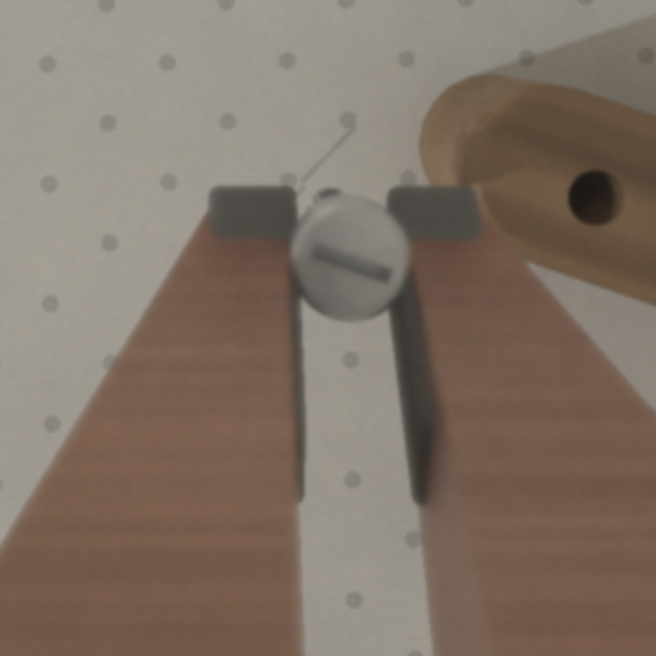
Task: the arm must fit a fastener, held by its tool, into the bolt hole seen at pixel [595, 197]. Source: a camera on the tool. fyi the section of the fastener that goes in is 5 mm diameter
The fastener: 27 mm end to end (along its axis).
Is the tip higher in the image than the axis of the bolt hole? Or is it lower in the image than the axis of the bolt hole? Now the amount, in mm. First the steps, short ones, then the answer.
Tip at [330, 211], bolt hole at [595, 197]
Gap along the axis ≈ 2.9 mm
Pushed straight in, it lands at [329, 207]
Its miss has a component of 9.6 px down in the image
Scale that way ≈ 9.69 px/mm
Offset = 9.6 / 9.69 = 1.0 mm
Answer: 1.0 mm lower

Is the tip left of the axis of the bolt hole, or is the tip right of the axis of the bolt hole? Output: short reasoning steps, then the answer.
Tip at [330, 211], bolt hole at [595, 197]
Gap along the axis ≈ 2.9 mm
Pushed straight in, it lands at [329, 207]
Its miss has a component of 266.5 px left
Scale that way ≈ 9.68 px/mm
Offset = 266.5 / 9.68 = 27.5 mm
Answer: Left

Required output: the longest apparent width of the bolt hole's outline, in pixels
56

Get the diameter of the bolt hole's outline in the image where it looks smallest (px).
56

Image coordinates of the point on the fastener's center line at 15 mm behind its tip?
[341, 237]

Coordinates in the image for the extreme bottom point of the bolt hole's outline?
[595, 226]

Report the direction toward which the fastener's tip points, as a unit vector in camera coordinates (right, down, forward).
[0.00, 0.00, 1.00]

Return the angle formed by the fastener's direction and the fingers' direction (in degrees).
33
